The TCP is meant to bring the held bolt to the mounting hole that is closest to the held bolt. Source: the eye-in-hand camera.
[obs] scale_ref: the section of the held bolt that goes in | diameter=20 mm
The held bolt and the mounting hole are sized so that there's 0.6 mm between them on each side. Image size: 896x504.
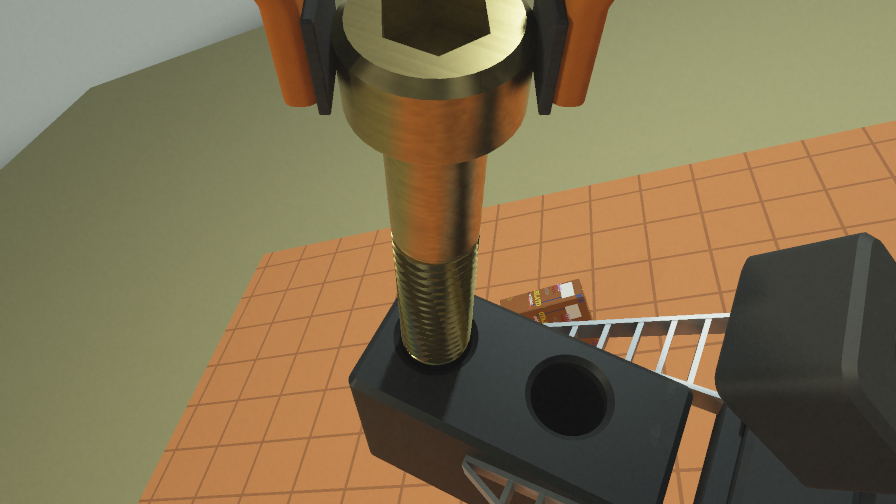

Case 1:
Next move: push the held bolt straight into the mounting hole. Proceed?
Yes. It's lined up and straight, so slide it straight in.

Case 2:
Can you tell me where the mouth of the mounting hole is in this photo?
(435, 335)

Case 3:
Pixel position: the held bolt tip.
(435, 335)

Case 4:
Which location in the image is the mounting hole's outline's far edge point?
(435, 303)

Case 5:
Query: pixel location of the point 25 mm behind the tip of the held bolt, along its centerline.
(435, 292)

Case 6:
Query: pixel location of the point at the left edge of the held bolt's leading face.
(404, 335)

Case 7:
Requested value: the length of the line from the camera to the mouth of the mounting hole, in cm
18.6 cm

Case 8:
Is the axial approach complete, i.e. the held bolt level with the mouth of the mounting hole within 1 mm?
yes

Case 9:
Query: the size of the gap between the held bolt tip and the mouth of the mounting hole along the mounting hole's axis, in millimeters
0

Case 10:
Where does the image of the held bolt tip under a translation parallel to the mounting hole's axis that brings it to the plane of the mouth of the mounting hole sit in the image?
(435, 335)

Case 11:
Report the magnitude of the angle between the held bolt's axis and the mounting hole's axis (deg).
0
